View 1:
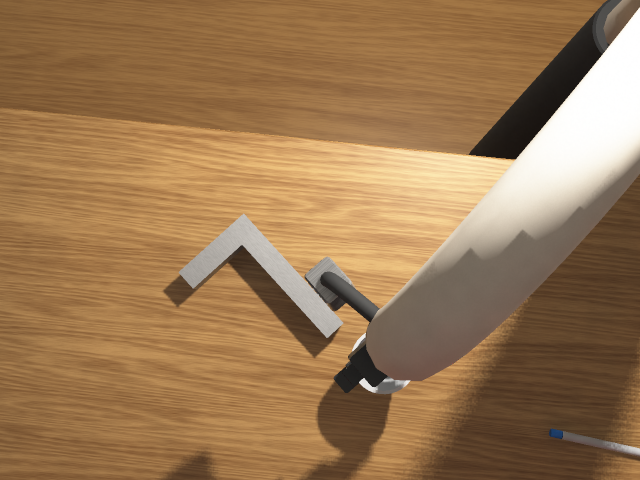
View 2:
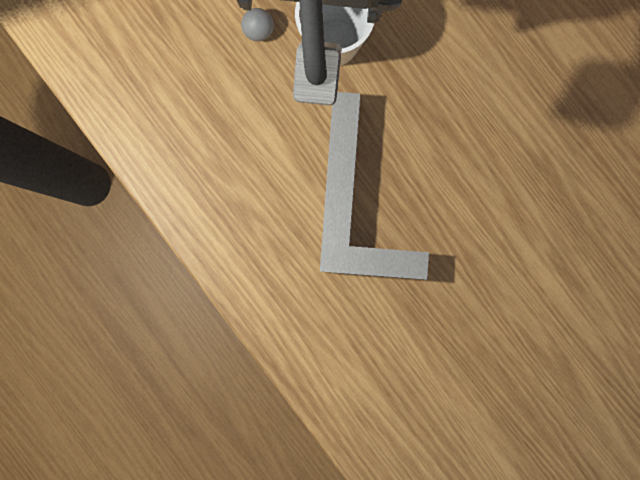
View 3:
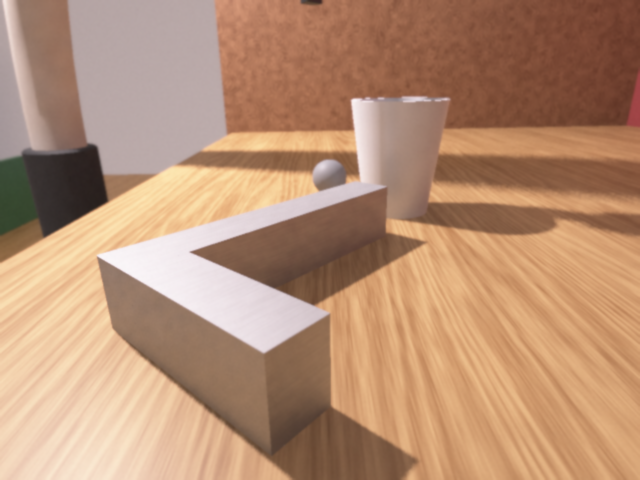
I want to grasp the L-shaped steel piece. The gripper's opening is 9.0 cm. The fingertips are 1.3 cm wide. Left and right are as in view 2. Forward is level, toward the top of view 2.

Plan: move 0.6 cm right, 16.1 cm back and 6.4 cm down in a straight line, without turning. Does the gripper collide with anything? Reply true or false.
false
